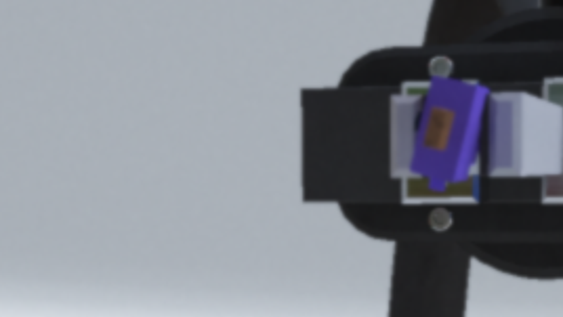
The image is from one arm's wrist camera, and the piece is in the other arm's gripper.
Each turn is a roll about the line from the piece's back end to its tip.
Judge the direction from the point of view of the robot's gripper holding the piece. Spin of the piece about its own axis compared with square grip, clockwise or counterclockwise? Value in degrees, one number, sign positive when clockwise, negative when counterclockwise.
-14
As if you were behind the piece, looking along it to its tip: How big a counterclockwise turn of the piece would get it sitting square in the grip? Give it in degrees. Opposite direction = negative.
-14
